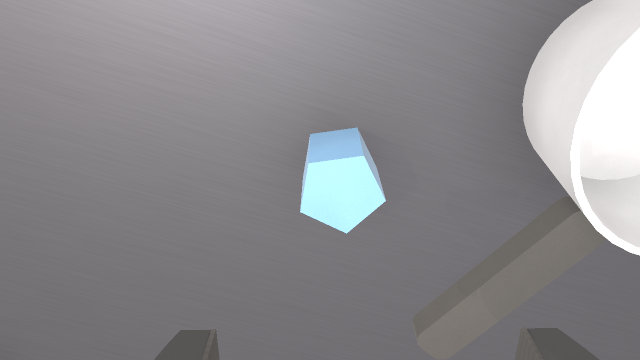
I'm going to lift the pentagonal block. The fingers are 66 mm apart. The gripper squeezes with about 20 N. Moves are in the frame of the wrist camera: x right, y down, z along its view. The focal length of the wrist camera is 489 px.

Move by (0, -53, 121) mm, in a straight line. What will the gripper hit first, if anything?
Nothing

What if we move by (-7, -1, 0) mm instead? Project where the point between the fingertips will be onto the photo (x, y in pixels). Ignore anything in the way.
(337, 342)

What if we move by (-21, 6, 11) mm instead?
(276, 358)

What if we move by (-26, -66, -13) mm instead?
(239, 29)

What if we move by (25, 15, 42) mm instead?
(436, 347)

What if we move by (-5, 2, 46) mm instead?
(337, 302)
